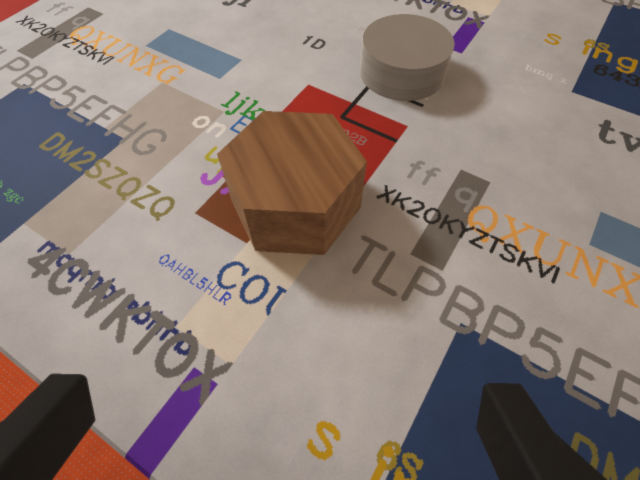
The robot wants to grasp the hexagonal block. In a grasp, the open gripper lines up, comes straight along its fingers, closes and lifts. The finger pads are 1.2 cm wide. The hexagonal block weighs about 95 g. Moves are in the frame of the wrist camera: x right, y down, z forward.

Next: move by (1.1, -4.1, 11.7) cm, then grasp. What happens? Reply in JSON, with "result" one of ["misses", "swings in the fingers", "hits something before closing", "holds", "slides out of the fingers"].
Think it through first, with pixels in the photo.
Open fingertips: (233, 239) and (415, 242)
Their height above the table: 1.0 cm
Way in: clear.
The fingers overlap it by 0.9 cm from their tips.
They meet a corner or a slope.
That's too steep for friction to hold.
Answer: {"result": "slides out of the fingers"}

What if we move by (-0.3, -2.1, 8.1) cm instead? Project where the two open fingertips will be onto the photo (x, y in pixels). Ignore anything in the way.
(184, 281) and (402, 285)

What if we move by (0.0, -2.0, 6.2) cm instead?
(176, 289) and (419, 294)

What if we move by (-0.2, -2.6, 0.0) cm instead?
(86, 296) and (472, 303)
